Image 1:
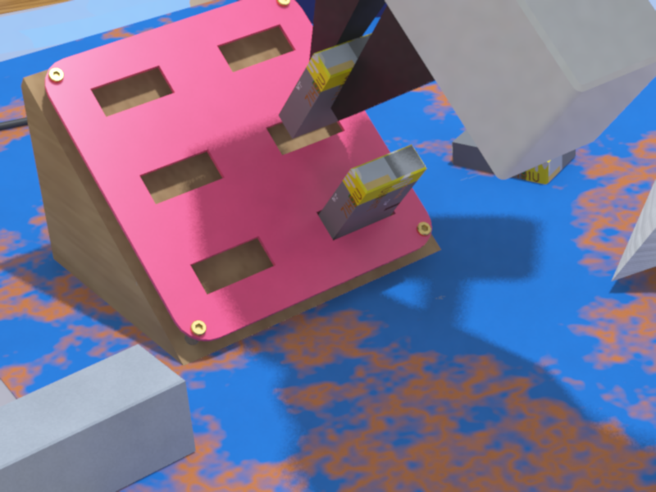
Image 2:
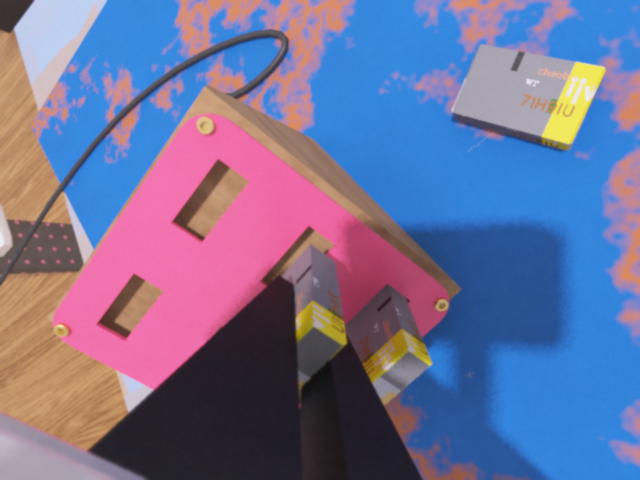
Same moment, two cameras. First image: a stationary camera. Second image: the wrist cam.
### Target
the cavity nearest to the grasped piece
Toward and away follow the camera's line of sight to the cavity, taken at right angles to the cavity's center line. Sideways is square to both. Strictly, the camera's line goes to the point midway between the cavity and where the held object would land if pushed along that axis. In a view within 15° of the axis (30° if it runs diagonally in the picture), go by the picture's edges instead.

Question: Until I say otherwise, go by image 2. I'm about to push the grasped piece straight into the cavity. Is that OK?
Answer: Yes. It's lined up and straight, so push it straight in.
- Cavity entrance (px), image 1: (305, 129)
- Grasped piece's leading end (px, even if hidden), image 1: (314, 116)
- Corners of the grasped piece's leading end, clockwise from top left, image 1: (280, 117), (336, 95), (348, 115), (292, 137)
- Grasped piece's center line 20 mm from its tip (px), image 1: (332, 87)
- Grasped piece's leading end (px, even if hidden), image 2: (297, 279)
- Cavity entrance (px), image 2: (297, 264)
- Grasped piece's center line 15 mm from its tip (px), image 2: (297, 305)
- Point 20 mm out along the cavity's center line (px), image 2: (296, 294)
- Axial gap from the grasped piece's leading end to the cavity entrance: 10 mm
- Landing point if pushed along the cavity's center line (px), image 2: (298, 265)
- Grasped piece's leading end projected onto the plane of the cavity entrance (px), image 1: (306, 130)
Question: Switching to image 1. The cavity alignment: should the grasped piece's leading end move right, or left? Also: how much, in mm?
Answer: 0 mm
